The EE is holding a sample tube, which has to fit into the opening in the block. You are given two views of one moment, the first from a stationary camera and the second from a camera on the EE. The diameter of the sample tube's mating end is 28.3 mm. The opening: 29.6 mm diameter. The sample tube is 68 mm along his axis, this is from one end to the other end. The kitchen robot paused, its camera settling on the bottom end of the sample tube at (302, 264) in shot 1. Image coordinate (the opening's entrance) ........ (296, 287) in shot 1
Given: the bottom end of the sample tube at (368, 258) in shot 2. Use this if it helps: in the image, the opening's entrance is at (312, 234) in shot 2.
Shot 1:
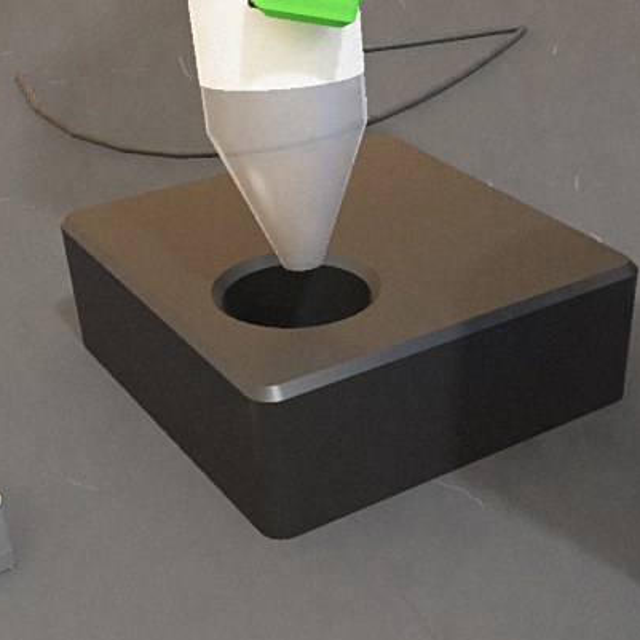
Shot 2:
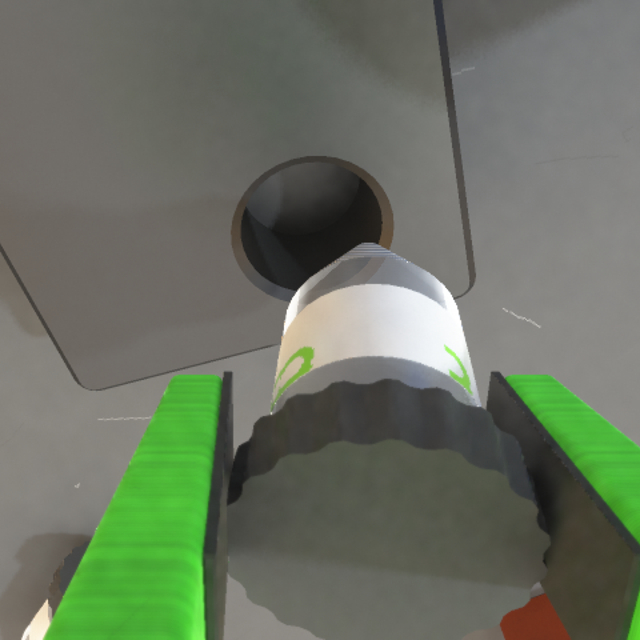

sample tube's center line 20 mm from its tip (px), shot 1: (290, 155)
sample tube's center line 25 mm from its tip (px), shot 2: (370, 331)
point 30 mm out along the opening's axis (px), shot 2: (331, 314)
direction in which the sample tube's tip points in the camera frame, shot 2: [0.12, -0.55, 0.82]
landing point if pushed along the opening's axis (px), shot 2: (360, 236)
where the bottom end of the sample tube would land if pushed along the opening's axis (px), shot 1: (305, 310)
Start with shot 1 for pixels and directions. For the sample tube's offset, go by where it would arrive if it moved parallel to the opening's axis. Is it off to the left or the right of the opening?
right
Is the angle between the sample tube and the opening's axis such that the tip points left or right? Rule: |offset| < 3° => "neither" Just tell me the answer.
neither
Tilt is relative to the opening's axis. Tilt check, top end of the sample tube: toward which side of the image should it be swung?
Right
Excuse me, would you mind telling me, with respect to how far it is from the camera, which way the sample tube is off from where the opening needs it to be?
Too near the camera
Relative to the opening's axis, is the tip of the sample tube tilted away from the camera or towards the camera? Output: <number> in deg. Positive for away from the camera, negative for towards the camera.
-9
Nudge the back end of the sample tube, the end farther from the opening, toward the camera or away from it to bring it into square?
Toward the camera
